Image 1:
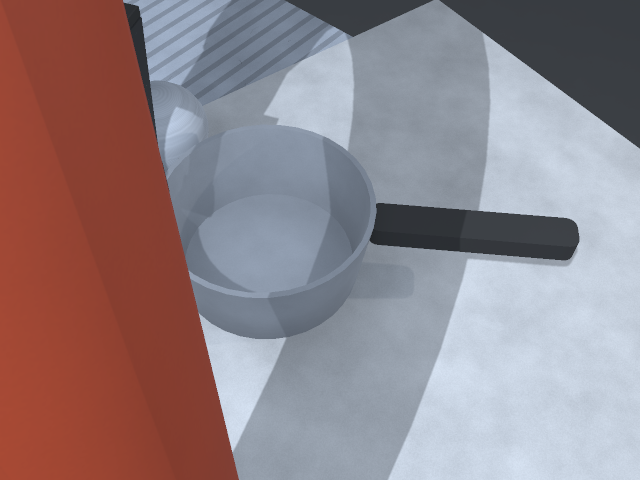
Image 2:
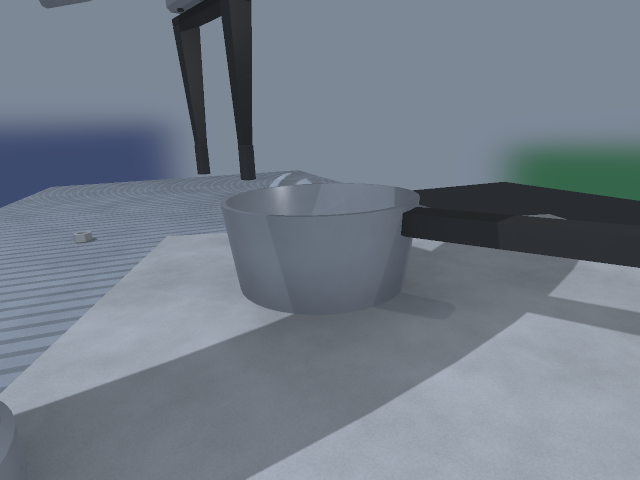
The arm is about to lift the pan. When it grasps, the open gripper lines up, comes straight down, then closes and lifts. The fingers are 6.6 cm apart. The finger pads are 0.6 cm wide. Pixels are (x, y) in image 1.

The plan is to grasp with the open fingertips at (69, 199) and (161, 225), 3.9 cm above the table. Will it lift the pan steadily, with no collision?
No
